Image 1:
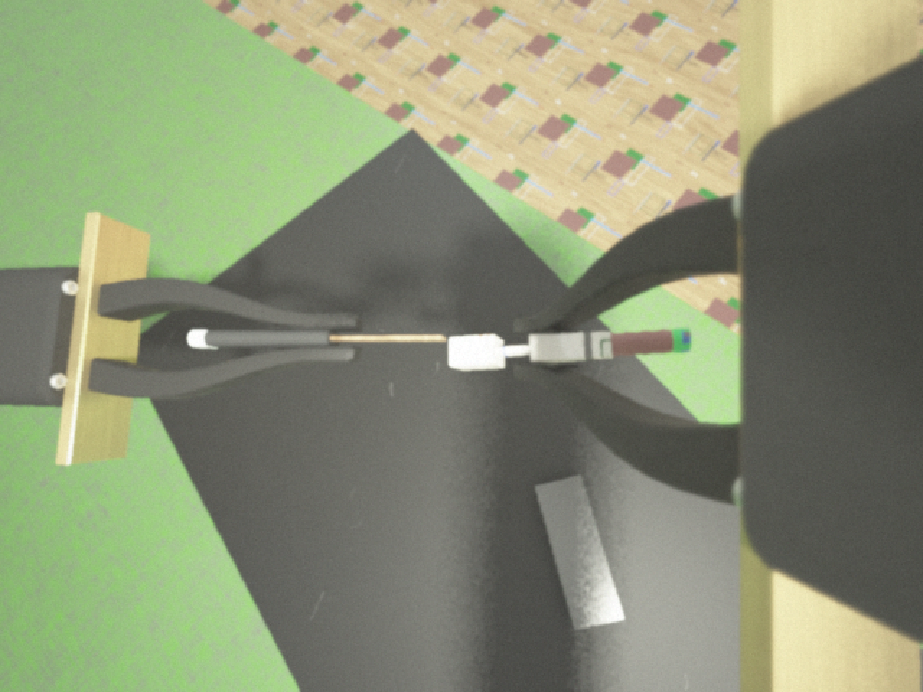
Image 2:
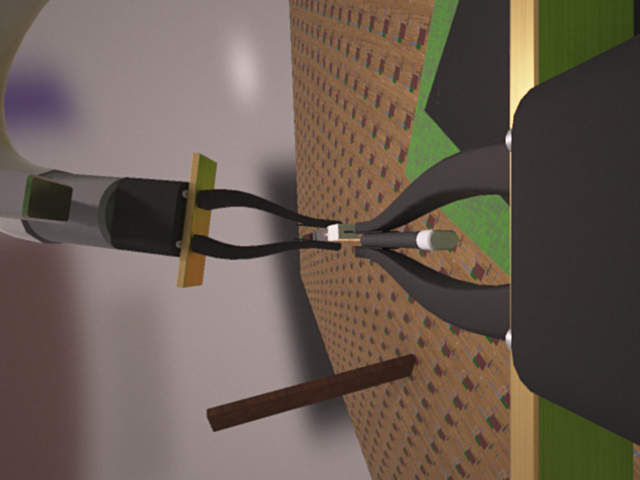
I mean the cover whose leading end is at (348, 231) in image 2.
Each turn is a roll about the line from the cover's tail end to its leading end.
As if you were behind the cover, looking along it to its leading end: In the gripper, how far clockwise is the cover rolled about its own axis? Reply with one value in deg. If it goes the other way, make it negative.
7.7
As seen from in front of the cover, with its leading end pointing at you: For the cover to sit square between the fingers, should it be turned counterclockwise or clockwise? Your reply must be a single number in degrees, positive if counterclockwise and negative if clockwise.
-7.7
